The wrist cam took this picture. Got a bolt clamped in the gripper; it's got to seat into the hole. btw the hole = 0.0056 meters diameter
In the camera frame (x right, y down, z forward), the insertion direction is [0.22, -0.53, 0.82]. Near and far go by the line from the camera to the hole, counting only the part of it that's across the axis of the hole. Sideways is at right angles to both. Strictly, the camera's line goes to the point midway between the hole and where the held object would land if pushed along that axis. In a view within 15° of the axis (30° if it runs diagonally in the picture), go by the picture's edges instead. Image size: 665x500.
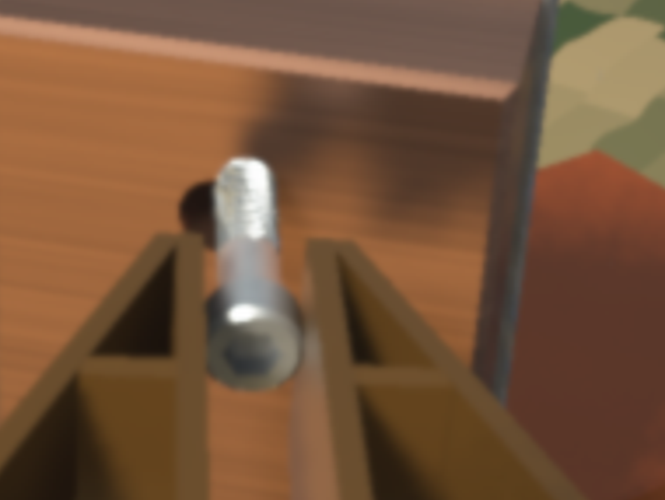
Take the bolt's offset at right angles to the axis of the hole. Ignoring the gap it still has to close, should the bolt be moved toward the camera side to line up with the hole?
No
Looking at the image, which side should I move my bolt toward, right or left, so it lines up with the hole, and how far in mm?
Left, 0.7 mm
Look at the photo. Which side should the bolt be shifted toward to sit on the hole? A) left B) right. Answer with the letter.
A
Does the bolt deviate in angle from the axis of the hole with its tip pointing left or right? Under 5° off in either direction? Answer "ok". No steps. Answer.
left
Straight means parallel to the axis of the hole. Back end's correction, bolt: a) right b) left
b
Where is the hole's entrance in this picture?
(217, 216)
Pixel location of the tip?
(245, 183)
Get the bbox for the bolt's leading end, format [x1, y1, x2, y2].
[215, 157, 276, 209]
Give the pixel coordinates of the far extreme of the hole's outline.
(203, 247)
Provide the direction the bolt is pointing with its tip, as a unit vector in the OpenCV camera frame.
[-0.01, -0.60, 0.80]
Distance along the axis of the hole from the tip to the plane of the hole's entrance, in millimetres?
2.5 mm
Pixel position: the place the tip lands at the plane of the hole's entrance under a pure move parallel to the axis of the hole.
(253, 166)
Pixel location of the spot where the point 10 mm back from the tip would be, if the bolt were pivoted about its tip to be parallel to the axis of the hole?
(211, 257)
